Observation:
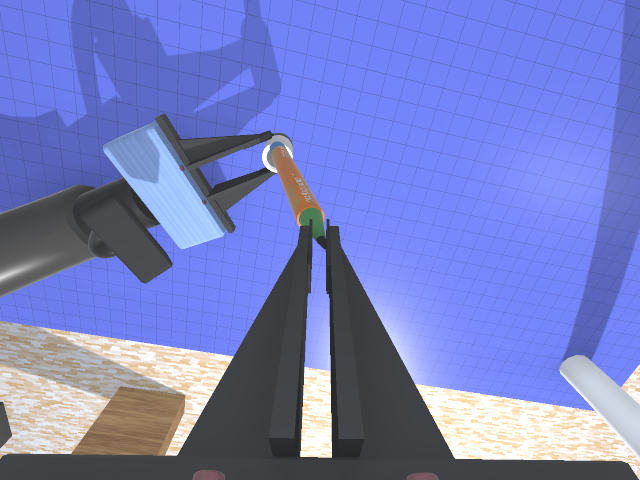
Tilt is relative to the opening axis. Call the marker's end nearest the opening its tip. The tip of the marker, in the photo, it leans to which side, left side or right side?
left

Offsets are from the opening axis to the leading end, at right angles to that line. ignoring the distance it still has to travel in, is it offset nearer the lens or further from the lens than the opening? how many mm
nearer the lens, 7.6 mm

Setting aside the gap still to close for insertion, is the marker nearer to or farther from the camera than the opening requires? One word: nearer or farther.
nearer

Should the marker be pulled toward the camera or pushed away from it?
pushed

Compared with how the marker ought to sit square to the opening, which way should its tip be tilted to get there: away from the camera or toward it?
Toward it
